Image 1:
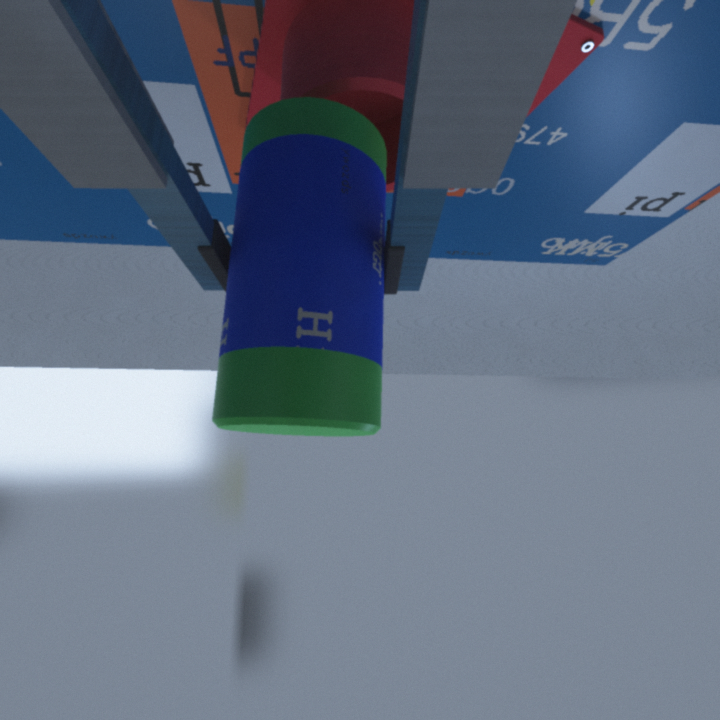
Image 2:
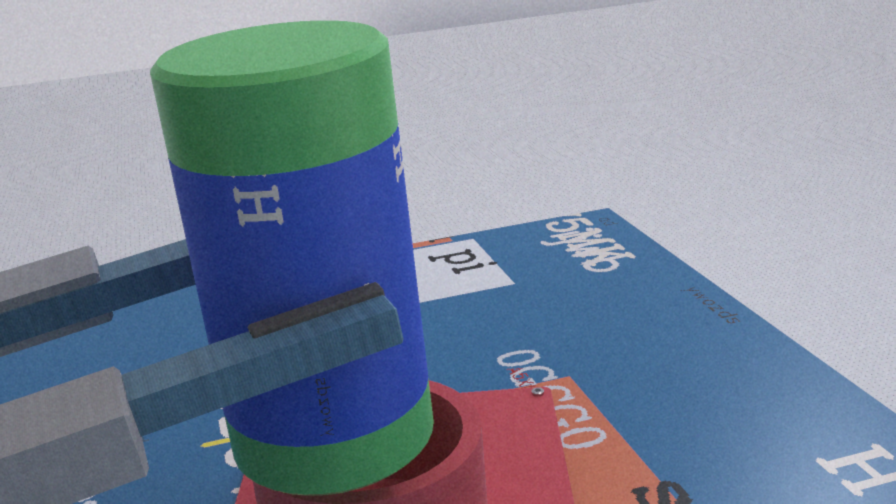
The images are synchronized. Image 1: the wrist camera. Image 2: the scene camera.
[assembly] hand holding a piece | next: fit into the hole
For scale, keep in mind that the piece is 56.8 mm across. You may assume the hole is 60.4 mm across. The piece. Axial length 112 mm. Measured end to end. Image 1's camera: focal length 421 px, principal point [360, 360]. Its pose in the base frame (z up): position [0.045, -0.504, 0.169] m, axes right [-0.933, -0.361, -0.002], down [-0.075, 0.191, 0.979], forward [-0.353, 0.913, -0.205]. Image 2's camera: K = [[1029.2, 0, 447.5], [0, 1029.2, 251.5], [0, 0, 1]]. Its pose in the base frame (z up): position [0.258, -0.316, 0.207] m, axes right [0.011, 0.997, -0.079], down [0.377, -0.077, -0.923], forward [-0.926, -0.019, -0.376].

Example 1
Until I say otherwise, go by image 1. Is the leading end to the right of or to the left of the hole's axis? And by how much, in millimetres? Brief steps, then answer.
Leading end at [316, 151], hole at [361, 146]
Gap along the axis ≈ 13.0 mm
Pushed straight in, it lands at [317, 123]
Its miss has a component of 44.4 px to the left
Scale that way ≈ 2.35 px/mm
Offset = 44.4 / 2.35 = 18.9 mm
Final answer: left, 18.9 mm
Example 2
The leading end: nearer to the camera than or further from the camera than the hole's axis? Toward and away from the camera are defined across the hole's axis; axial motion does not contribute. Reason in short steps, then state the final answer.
Image 1: leading end at [316, 151], hole at [361, 146]
Image 2: leading end at [334, 436], hole at [365, 433]
Let g be the gap along the axis, d the offset away from image 1's camera, and s the offset to the right in image 1
s ≈ -18.9 mm
In image 1 it looks 1.8 mm out along the axis: 0.78 g + 0.62 d + 0.04 s = 1.8
In image 2 it looks -8.7 mm across the axis (right is positive): 0.98 d - 0.18 s = -8.7
Solving: g = 13.1 mm, d = -12.3 mm
Final answer: nearer
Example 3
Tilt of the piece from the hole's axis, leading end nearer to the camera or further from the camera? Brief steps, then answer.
If it were straight, the piece would be seen about 52° from end-on
It's seen about 51° from end-on
Its rear end leans 52 - 51 = 1° nearer to the camera, so its leading end points further from the camera
Final answer: further
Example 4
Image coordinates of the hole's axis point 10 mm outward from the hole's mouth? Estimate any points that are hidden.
[361, 166]
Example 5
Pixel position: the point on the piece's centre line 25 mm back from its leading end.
[312, 206]
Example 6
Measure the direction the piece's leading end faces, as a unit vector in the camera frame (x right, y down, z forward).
[0.03, -0.97, 0.23]
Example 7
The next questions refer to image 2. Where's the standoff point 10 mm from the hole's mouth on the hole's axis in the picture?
[361, 404]
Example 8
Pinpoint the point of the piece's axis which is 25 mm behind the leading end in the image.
[321, 360]
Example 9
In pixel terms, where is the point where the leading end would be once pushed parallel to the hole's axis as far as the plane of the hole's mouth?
[339, 475]
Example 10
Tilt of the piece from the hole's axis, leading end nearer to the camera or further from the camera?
further
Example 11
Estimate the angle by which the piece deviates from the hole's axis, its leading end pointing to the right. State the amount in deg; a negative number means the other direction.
1
